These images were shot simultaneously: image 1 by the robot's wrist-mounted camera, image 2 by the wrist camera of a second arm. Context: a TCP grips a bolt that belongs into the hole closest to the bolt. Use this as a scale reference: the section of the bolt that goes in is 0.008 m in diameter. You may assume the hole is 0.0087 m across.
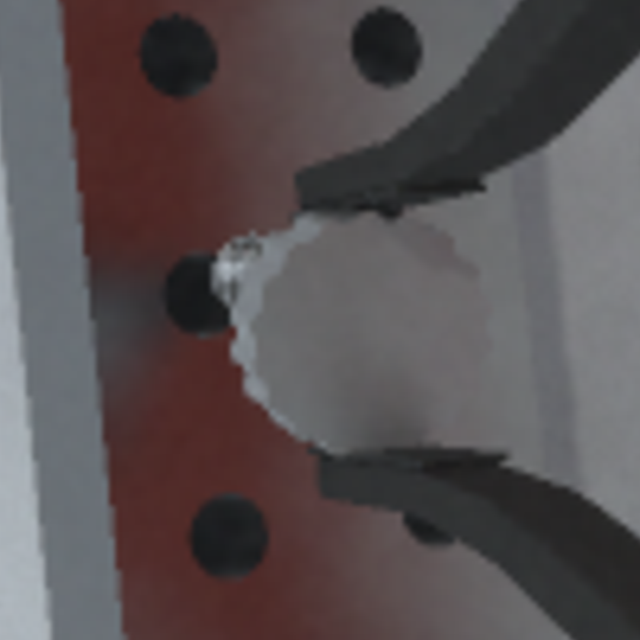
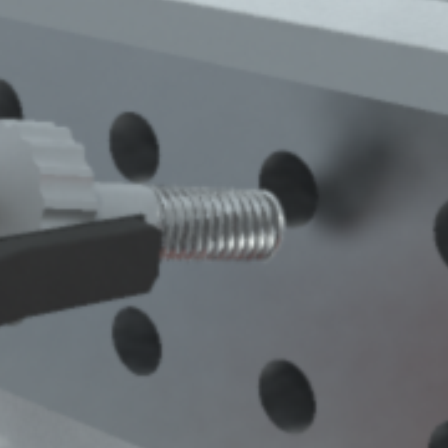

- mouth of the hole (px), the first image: (203, 294)
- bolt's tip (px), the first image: (251, 273)
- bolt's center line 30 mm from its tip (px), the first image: (357, 329)
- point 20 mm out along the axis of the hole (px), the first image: (302, 281)
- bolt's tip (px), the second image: (263, 227)
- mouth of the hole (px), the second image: (288, 189)
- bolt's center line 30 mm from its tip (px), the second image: (22, 217)
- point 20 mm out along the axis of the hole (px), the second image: (156, 230)
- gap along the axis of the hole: 5.5 mm
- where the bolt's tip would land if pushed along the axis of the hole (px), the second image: (298, 216)
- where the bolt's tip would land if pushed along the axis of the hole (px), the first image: (226, 277)
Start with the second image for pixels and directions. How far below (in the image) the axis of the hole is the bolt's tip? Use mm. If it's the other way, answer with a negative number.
3.1
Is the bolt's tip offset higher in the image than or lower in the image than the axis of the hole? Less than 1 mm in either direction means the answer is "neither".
lower
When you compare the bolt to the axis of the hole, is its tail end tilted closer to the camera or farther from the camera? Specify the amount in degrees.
farther, 5 degrees
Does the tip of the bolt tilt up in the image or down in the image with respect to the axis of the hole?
down
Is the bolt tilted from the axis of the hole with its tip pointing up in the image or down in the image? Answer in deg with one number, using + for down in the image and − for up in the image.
16
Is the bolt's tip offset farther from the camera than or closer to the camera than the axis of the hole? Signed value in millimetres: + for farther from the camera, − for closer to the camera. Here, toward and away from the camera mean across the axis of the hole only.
-0.2
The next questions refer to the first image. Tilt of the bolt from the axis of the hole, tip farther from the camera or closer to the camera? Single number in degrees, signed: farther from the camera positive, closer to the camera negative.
13
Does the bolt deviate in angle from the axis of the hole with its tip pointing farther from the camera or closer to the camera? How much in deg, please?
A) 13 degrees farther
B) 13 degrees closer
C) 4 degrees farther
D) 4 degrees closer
A
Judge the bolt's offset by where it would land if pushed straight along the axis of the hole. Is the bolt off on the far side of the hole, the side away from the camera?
Yes
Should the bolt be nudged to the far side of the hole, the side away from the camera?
No
